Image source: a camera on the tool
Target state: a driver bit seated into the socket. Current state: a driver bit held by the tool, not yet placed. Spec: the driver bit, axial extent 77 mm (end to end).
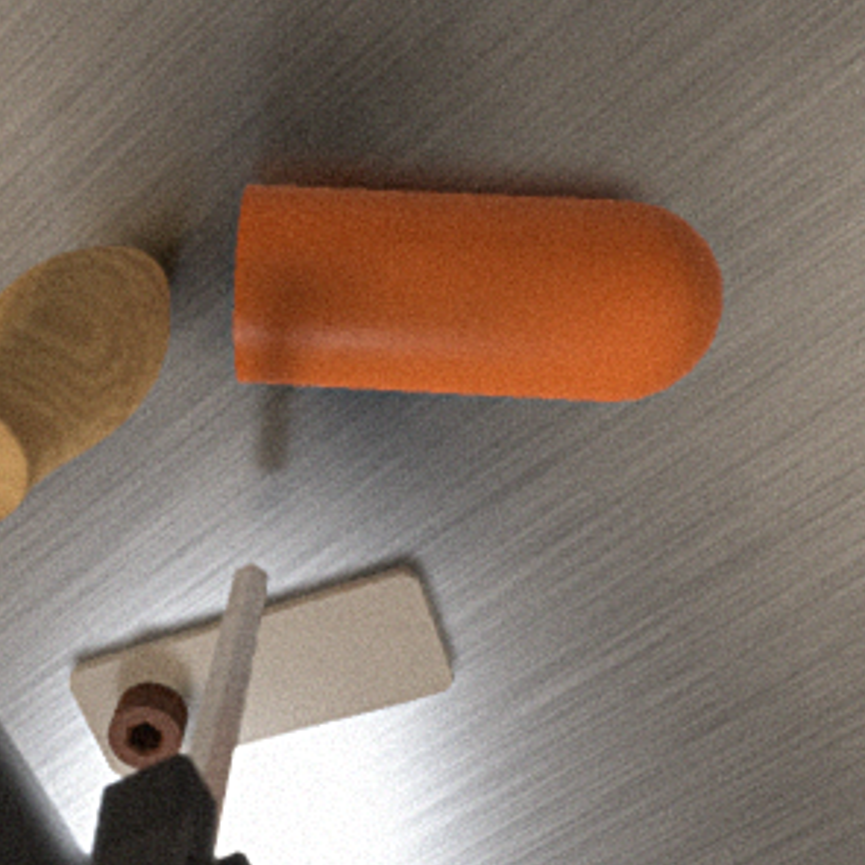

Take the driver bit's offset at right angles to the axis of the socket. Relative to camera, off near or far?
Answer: Near
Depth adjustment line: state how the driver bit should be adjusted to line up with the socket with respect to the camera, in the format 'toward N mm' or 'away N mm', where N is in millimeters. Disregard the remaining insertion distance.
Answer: away 38.4 mm
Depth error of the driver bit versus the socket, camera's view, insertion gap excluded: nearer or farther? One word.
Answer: nearer
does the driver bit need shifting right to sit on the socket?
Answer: no
